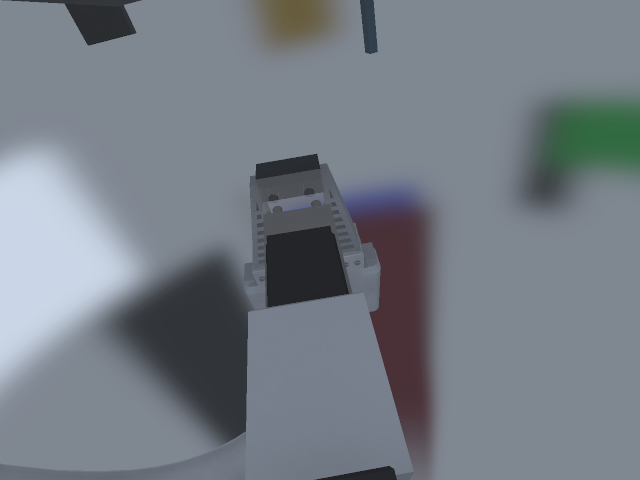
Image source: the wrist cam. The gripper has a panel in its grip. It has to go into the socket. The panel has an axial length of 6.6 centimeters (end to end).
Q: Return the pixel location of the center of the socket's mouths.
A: (291, 196)
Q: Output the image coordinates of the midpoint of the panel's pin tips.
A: (296, 205)
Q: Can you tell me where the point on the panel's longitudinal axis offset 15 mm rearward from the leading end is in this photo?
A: (299, 227)
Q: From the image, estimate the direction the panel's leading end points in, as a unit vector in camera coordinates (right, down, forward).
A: [-0.14, -0.71, 0.69]
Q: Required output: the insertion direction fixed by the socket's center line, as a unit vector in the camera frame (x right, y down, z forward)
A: [-0.11, -0.70, 0.71]
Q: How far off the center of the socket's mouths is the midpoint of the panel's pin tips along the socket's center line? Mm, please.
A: 11 mm
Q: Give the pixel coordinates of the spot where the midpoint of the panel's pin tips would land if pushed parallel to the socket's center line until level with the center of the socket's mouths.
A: (295, 191)
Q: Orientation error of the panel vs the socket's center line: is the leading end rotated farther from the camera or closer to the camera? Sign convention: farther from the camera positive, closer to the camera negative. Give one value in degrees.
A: -1
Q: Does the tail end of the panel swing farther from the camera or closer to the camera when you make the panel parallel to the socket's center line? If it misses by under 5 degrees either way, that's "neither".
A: neither
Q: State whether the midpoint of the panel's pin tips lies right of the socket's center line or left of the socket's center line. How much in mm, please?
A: Right, 2 mm
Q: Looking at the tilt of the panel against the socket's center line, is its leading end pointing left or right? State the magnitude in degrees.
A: Left, 1 degree
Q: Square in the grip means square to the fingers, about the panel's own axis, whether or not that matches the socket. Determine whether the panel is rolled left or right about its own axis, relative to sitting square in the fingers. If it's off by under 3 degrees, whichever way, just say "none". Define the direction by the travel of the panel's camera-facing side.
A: none
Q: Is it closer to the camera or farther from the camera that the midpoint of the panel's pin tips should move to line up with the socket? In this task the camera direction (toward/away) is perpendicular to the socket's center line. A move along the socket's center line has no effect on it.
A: Farther
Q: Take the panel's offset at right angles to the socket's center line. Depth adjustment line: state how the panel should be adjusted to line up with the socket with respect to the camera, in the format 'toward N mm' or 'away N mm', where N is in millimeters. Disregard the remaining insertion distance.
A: away 2 mm
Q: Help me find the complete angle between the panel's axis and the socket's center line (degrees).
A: 2 degrees
